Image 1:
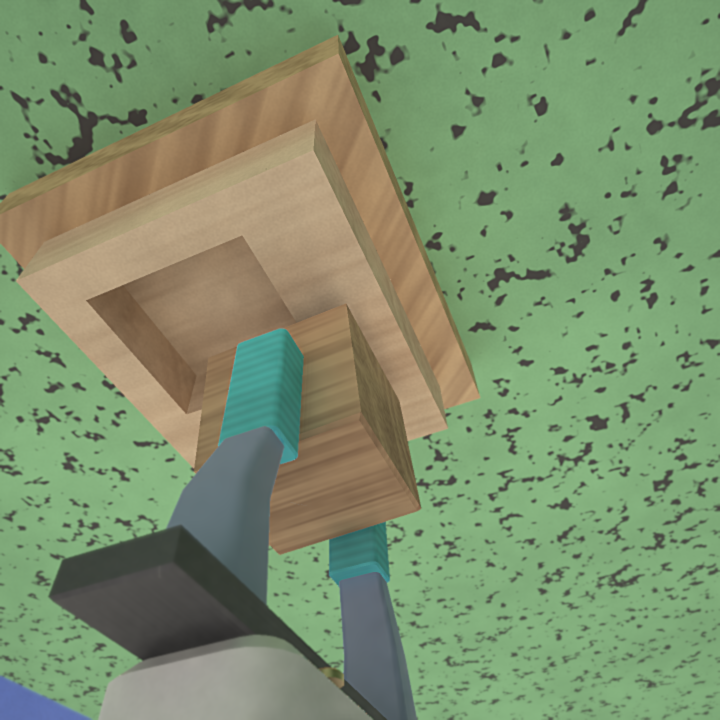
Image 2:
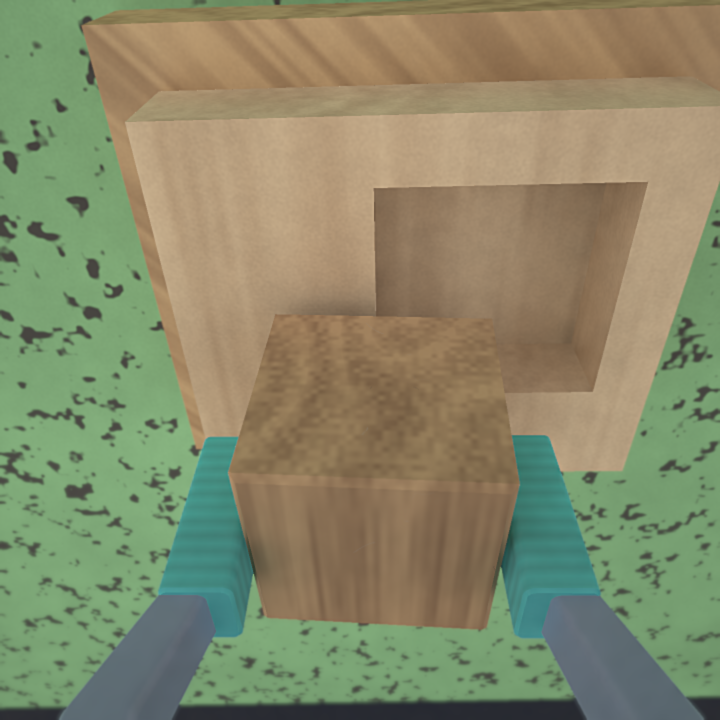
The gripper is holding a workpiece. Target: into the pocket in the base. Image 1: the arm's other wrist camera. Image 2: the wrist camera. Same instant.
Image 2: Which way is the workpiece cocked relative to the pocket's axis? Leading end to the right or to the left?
Right
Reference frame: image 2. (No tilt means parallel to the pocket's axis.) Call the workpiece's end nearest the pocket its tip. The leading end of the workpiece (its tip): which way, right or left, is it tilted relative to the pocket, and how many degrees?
Right, 4°
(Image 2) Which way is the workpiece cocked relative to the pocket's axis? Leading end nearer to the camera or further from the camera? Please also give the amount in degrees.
Nearer, 2°
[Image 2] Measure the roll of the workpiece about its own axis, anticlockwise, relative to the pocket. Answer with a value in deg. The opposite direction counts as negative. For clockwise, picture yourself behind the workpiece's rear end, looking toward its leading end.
0
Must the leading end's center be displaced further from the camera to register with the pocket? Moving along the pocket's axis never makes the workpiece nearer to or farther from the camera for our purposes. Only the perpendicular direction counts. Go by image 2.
No
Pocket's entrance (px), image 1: (211, 335)
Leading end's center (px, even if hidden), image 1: (308, 378)
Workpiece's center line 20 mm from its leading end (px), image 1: (311, 431)
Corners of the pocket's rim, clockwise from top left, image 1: (85, 300), (242, 235), (324, 366), (186, 414)
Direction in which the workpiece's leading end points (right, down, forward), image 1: [-0.10, -0.67, 0.74]
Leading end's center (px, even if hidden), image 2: (382, 392)
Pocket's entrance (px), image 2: (495, 301)
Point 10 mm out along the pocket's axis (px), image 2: (504, 330)
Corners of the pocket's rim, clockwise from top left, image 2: (373, 188), (648, 181), (593, 391), (377, 394)
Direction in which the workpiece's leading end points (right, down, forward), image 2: [0.07, -0.64, 0.76]
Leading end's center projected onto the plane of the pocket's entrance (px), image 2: (382, 379)
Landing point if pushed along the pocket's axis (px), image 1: (309, 368)
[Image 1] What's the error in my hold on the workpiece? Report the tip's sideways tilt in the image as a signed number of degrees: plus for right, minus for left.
-4°
